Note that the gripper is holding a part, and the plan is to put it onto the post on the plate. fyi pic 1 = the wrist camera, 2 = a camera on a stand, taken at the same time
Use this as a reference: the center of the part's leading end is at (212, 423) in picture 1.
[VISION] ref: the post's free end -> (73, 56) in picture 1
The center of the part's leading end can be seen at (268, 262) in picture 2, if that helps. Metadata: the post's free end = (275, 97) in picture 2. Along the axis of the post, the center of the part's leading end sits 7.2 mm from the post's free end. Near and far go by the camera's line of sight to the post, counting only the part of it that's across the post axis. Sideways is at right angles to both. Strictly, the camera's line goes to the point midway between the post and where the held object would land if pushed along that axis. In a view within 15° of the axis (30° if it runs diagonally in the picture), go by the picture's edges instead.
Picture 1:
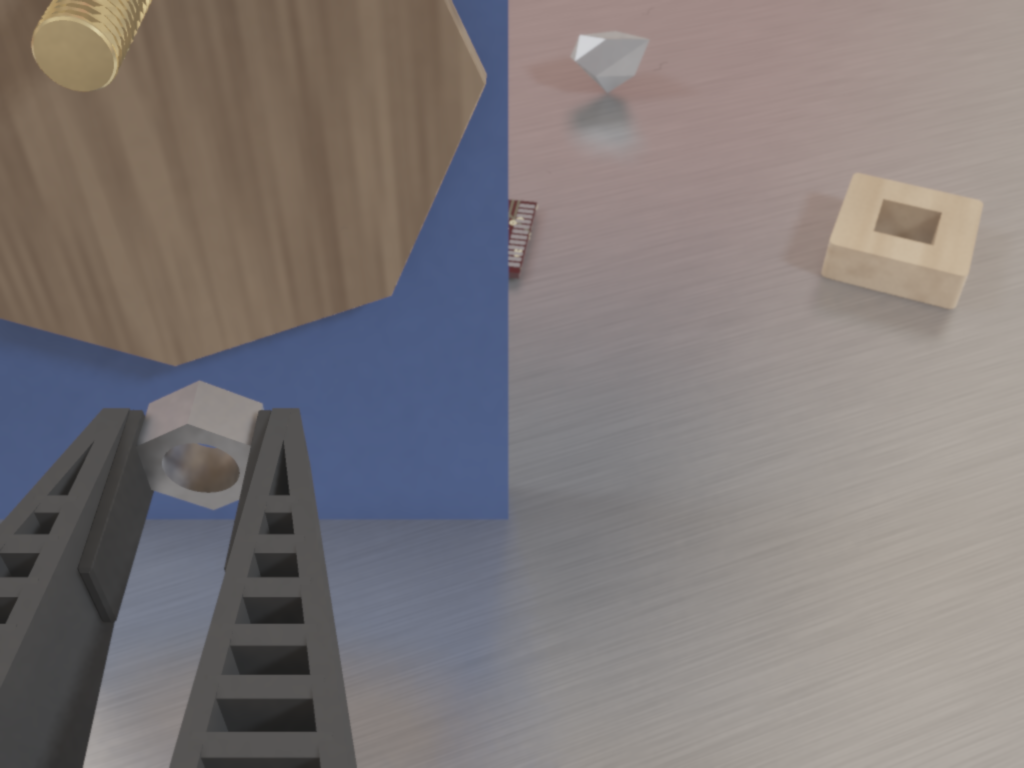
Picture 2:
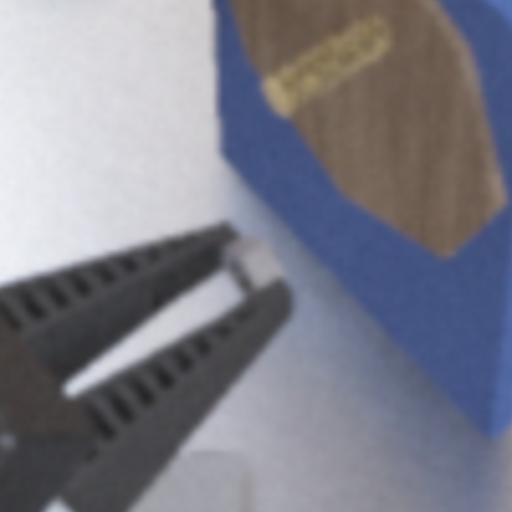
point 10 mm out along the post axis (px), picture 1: (41, 114)
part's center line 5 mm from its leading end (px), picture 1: (204, 456)
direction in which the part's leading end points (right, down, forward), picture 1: [0.00, -0.71, 0.70]
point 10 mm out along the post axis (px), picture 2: (234, 123)
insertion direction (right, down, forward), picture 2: [0.79, -0.54, 0.29]
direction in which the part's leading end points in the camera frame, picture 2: [0.79, -0.54, 0.29]
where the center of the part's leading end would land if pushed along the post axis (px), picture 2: (295, 244)
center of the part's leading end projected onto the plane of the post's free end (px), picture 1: (223, 379)
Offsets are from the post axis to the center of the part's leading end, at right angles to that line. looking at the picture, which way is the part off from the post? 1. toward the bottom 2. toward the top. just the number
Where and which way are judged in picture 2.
1
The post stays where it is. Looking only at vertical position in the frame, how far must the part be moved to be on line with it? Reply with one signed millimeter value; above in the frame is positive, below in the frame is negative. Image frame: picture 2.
+26.7 mm
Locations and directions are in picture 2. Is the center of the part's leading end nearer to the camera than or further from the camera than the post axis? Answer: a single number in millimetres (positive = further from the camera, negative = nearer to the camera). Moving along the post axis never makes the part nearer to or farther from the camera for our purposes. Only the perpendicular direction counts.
33.8
